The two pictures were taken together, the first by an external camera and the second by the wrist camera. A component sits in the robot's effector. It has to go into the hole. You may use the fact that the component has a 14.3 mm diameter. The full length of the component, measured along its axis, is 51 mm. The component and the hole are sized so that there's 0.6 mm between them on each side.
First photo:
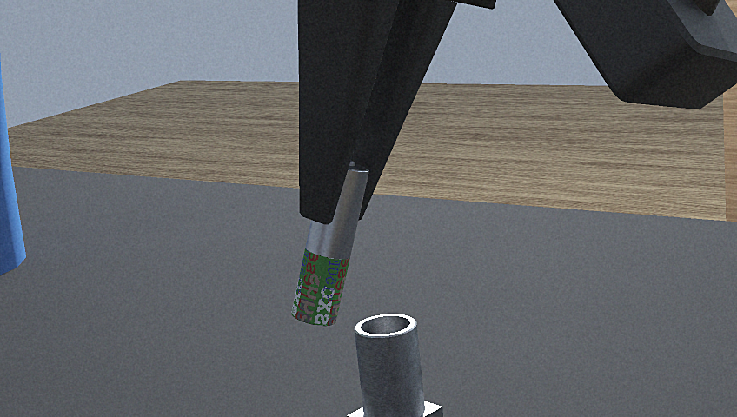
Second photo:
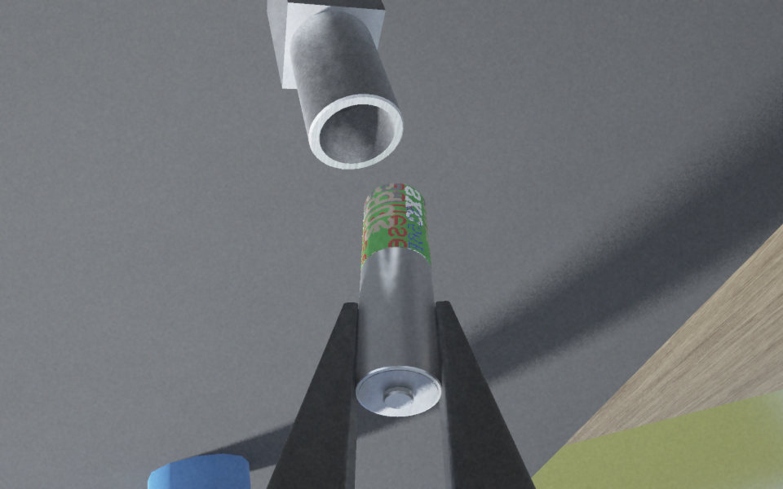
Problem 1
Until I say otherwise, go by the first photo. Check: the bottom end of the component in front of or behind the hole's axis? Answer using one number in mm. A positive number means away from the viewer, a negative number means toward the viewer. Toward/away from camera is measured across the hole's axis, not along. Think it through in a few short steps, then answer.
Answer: The first photo: leading end at (313, 318), hole at (385, 324)
The second photo: leading end at (395, 207), hole at (357, 135)
Let g be the gap along the axis, d the offset away from the first photo's camera, and s the offset to the right in the first photo
s ≈ -22.0 mm
In the first photo it looks 4.3 mm out along the axis: 0.94 g + 0.35 d + 0.01 s = 4.3
In the second photo it looks 3.5 mm across the axis (right is positive): -0.9 d - 0.44 s = 3.5
Solving: g = 2.3 mm, d = 6.9 mm
Final answer: 6.9

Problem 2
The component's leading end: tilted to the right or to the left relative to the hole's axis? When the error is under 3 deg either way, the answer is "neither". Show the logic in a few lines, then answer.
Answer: Leading end at (313, 318)
30 mm back along its center line: (333, 227)
If it were straight, that would be at (302, 227)
The difference has a component of 30.7 px to the right
At about 3.25 px/mm, that's 30.7 / 3.25 = 9.4 mm
Its tail end leans asin(9.4 / 30) = 18° that way, so its leading end points to the left
Final answer: Left

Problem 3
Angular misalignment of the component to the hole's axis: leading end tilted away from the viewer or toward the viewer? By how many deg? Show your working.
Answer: If it were straight, the component would be seen about 70° from end-on
It's seen about 73° from end-on
Its tail end leans 73 - 70 = 3° away from the viewer, so its leading end points toward the viewer
Final answer: 3 deg toward
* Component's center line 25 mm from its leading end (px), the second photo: (396, 284)
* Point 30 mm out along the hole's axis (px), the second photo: (393, 255)
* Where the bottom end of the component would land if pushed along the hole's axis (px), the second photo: (392, 200)
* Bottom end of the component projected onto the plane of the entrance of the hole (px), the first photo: (314, 325)
